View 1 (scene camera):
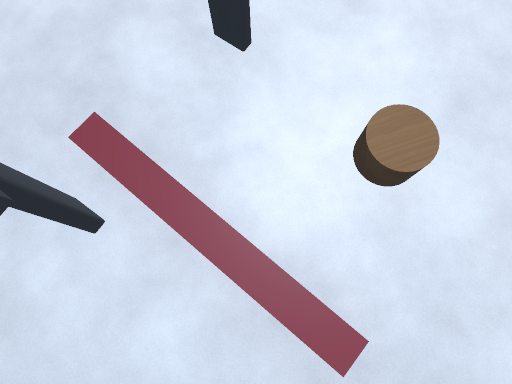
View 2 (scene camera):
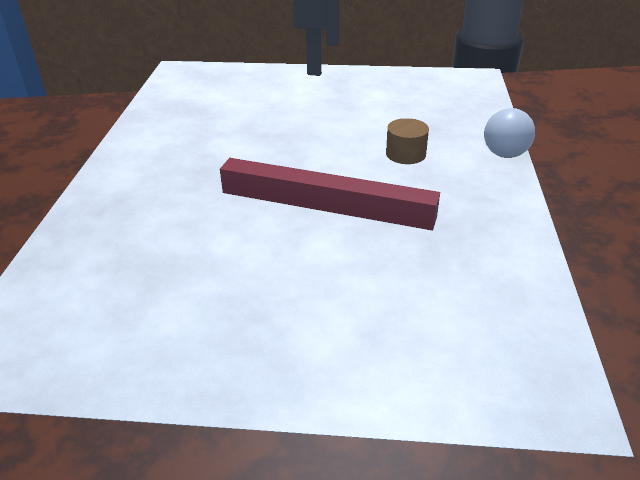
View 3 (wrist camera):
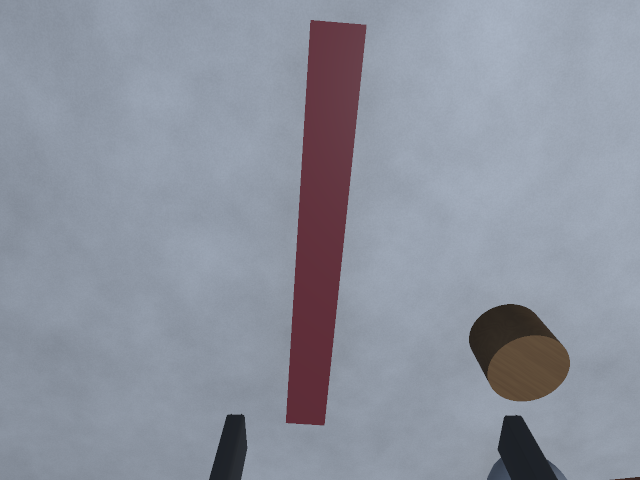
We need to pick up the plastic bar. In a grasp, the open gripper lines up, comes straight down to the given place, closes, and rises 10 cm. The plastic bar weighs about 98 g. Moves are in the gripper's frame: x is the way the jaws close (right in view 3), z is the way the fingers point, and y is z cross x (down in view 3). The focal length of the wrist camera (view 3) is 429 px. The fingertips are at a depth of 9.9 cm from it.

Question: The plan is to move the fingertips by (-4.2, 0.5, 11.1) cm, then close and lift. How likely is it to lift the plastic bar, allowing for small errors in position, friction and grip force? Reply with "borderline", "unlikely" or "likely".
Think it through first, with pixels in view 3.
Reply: Open fingertips: (198, 254) and (320, 254)
Their height above the table: 1.9 cm
Way in: a finger hits the plastic bar at (327, 268).
Answer: unlikely
